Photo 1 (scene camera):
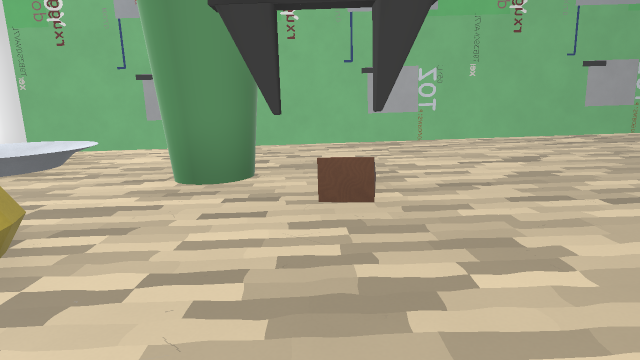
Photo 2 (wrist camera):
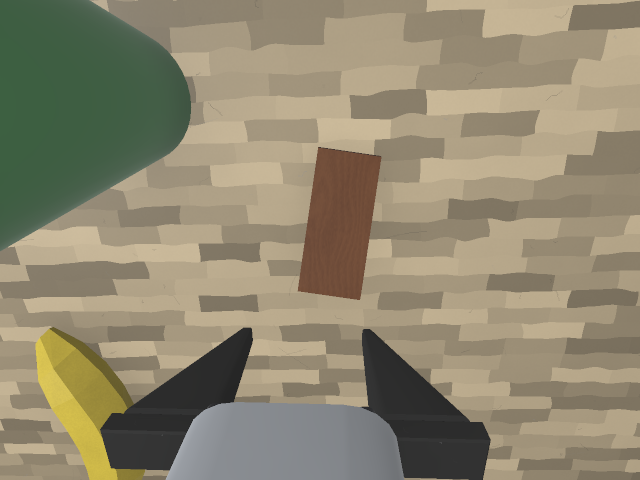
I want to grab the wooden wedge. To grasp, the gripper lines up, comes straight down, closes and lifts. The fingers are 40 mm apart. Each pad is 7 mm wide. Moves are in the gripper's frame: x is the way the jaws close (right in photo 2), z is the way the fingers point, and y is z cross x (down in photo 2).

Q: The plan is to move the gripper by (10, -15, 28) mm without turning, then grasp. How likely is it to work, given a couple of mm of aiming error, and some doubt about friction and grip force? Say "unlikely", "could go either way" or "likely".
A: likely

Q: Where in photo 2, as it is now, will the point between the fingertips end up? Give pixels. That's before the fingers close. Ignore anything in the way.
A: (333, 265)
